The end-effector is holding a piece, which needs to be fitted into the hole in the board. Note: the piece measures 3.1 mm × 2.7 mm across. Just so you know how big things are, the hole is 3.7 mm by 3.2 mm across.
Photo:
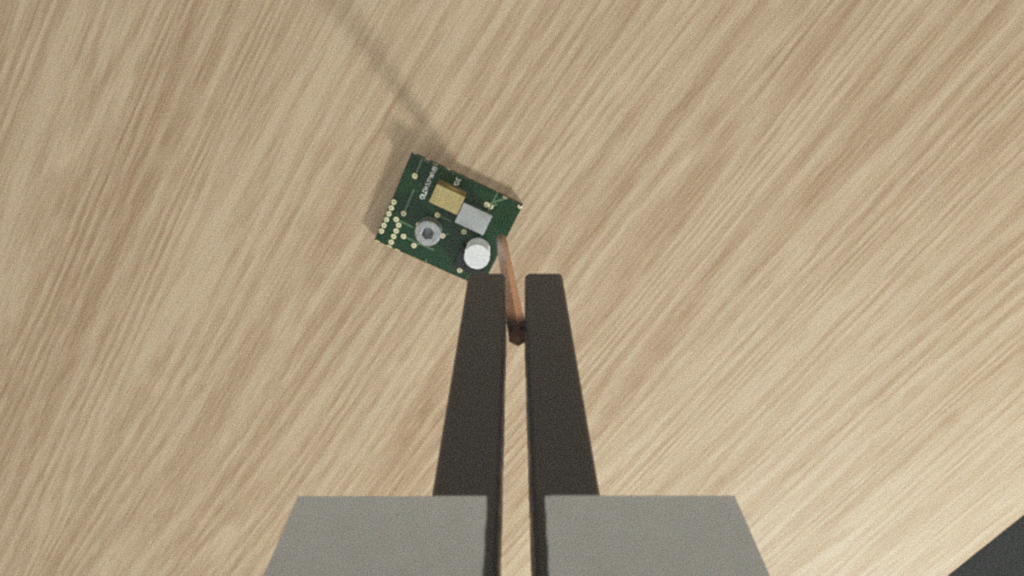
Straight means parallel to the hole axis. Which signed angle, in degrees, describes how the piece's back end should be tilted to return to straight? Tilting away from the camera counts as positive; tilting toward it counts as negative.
+8°
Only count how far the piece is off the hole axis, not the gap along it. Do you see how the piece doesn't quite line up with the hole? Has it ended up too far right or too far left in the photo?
It's ended up too far right.
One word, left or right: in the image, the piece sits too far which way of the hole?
right
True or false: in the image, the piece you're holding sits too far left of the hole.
False
